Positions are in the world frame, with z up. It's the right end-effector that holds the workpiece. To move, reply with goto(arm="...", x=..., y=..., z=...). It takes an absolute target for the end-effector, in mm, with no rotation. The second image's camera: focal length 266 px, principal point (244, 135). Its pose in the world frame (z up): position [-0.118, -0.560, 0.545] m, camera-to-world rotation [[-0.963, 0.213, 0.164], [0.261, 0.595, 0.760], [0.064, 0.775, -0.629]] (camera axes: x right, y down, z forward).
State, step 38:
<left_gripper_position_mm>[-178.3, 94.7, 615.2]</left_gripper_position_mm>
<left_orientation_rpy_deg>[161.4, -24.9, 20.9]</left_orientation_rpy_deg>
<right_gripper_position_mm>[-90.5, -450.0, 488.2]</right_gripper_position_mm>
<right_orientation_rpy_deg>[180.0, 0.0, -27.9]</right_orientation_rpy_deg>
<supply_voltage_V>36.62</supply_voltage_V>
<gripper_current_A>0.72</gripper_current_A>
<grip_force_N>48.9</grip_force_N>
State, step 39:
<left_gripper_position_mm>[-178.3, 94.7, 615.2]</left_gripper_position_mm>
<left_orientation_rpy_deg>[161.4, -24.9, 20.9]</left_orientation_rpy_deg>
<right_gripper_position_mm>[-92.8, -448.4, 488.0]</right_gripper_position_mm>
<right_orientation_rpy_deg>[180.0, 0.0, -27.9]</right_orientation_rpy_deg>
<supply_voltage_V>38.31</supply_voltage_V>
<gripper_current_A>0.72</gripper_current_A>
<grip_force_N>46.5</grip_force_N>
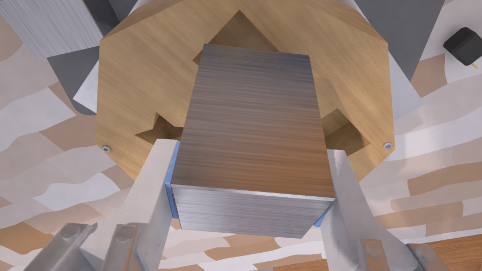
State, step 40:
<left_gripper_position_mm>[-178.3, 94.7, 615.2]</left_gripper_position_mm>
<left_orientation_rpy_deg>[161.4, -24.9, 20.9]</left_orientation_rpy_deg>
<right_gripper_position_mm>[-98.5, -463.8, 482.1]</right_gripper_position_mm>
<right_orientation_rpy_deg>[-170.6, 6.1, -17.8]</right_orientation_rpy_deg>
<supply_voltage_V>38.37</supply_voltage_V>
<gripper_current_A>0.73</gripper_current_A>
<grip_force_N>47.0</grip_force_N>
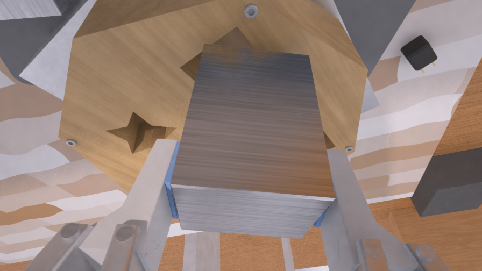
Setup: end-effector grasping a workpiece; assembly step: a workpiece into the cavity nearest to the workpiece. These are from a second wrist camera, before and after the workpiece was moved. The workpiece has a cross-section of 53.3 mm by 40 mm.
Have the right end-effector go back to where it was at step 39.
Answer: goto(arm="right", x=-92.8, y=-448.4, z=488.0)

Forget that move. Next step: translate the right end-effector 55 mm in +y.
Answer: goto(arm="right", x=-98.5, y=-408.8, z=482.1)
